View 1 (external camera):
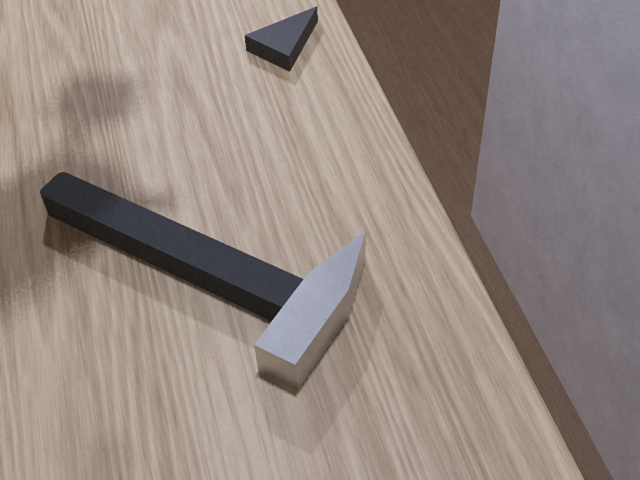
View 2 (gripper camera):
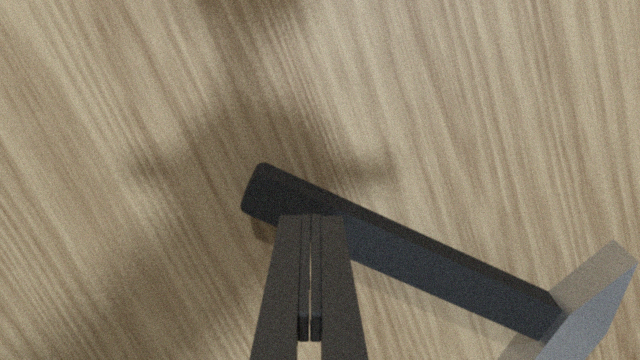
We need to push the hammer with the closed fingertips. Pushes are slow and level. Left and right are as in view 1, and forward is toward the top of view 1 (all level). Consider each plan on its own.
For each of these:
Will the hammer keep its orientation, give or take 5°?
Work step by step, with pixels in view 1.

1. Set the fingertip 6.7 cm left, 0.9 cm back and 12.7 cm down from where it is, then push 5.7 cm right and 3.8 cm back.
Center of mass: (297, 307)
Path: (12, 157) to (90, 198)
Looking along the push, its line passes 0.1 cm right of the center of mass.
That leaves almost no lever to turn it.
Answer: Yes

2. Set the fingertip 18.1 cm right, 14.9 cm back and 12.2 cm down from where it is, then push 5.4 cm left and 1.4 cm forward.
Center of mass: (297, 307)
Path: (409, 321) to (309, 303)
The line of the push goes through the center of mass.
That leaves almost no lever to turn it.
Answer: Yes
